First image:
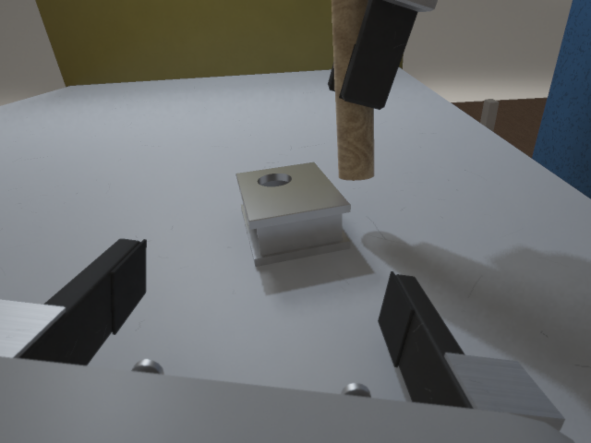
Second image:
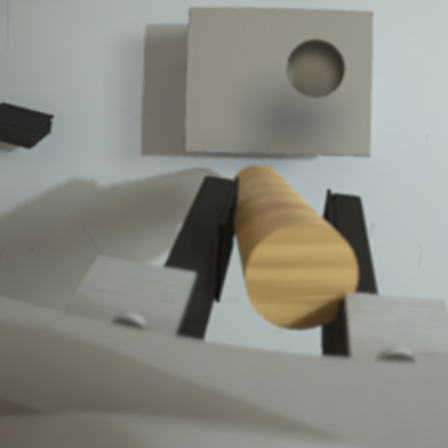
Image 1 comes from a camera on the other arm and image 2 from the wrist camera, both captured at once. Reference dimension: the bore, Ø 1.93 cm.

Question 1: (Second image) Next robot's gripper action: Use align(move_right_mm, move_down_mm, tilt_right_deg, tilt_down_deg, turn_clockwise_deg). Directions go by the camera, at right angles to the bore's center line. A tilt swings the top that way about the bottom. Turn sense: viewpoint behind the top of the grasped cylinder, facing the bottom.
align(19.0, -40.7, -9, -1, 0)
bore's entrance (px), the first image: x=274, y=179
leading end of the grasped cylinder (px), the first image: x=356, y=176
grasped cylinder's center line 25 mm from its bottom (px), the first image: x=355, y=128
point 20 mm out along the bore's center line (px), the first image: x=271, y=144
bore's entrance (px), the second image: x=315, y=68
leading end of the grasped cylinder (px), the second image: x=257, y=193
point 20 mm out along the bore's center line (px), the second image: x=319, y=61
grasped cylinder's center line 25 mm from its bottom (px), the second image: x=265, y=208
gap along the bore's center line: 2.5 mm
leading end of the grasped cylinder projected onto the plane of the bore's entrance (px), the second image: x=257, y=192
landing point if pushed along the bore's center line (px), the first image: x=356, y=180
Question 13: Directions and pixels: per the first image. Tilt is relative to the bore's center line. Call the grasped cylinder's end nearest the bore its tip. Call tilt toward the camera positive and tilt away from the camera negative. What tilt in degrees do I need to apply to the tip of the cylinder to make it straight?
-9°
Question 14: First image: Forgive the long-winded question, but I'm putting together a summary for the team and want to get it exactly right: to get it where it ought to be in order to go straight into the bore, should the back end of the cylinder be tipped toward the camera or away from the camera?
Toward
